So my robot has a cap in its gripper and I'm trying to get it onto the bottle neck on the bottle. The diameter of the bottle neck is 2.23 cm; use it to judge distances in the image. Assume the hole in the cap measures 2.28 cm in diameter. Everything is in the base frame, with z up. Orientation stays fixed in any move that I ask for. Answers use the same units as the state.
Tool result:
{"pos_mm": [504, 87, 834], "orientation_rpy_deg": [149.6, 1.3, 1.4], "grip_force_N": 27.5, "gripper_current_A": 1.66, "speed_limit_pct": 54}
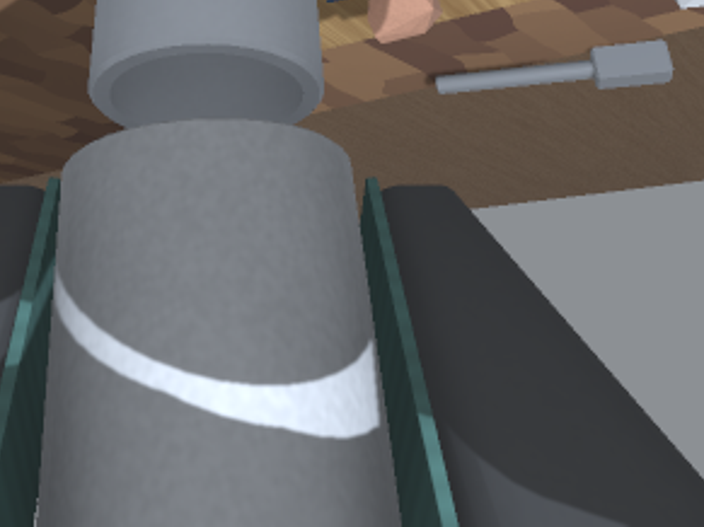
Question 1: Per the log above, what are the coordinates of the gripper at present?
[504, 87, 834]
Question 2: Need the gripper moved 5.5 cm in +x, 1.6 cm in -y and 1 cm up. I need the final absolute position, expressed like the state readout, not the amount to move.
[559, 71, 844]
